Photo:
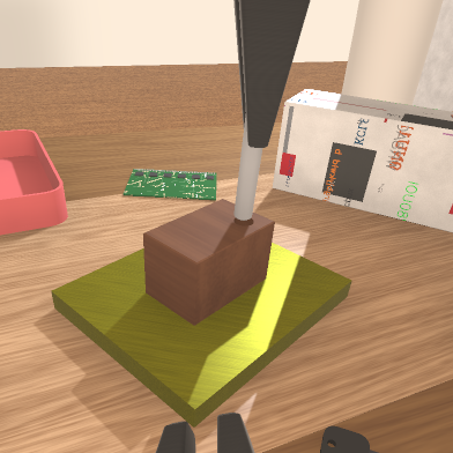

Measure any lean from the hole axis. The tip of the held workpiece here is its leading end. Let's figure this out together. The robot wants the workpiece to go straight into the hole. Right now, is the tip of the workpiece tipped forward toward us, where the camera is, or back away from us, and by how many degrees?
Back away from us, 11.3 degrees.
